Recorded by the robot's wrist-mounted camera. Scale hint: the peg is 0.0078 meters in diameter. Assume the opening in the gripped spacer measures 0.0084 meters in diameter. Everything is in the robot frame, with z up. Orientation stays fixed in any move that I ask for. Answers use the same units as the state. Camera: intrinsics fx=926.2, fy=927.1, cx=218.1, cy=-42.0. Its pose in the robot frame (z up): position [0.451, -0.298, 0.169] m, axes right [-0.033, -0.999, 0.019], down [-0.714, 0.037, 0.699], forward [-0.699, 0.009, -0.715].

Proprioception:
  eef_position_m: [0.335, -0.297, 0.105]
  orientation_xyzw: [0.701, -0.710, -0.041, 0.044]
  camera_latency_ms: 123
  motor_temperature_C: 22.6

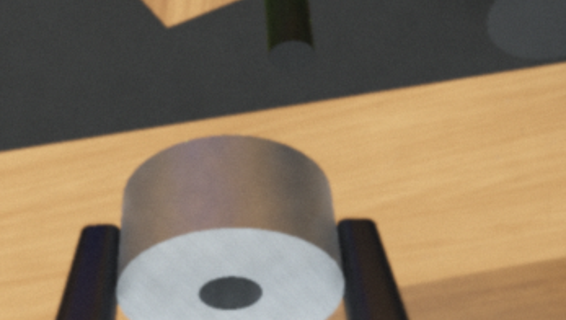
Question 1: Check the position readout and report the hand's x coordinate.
0.335
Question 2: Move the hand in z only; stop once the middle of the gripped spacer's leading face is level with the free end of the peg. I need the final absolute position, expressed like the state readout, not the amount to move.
[0.335, -0.297, 0.077]
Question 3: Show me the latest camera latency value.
123 ms
